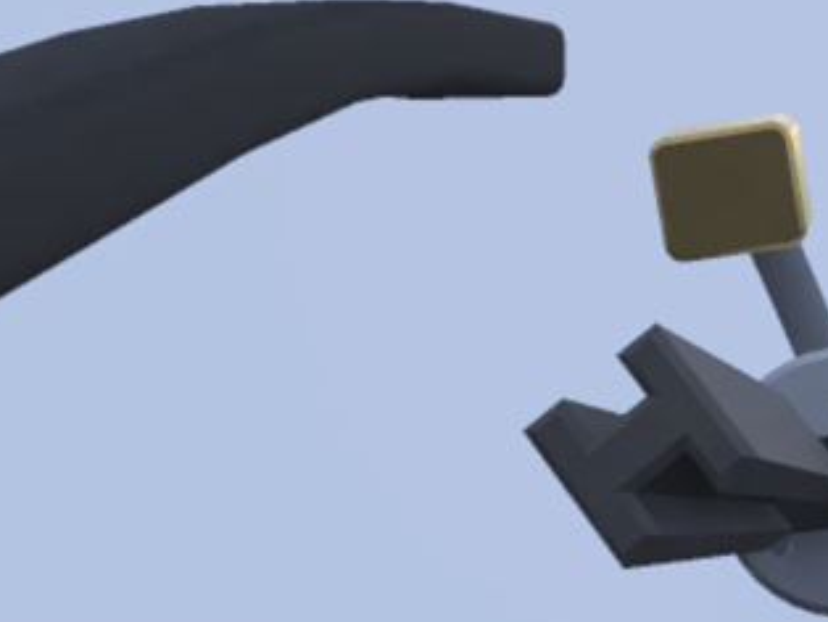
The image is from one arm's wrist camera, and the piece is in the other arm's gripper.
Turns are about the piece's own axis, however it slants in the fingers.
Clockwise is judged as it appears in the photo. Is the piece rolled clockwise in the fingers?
no
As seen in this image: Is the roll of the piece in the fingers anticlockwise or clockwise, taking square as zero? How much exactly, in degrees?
31° anticlockwise
